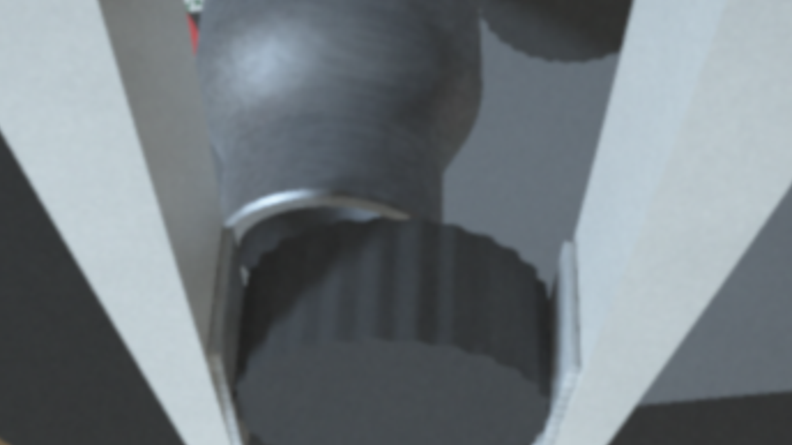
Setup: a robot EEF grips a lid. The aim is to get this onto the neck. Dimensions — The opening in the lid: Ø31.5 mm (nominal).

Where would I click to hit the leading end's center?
(396, 302)
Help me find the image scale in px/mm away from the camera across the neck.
3.8
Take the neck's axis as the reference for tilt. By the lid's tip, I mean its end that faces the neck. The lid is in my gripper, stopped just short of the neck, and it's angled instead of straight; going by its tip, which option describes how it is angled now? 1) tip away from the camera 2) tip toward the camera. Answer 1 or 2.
1
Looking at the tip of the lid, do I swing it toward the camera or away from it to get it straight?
Toward
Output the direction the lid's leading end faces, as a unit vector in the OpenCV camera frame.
[0.06, -0.94, 0.34]
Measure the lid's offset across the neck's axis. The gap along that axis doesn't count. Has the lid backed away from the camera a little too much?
No
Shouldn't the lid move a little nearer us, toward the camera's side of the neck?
No
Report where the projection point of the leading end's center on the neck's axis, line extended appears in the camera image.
(325, 354)
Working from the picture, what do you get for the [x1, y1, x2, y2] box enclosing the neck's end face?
[221, 196, 438, 307]
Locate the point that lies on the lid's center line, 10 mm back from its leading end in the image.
(393, 379)
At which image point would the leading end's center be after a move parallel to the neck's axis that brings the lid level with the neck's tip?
(397, 199)
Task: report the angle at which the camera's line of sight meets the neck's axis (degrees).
59 deg
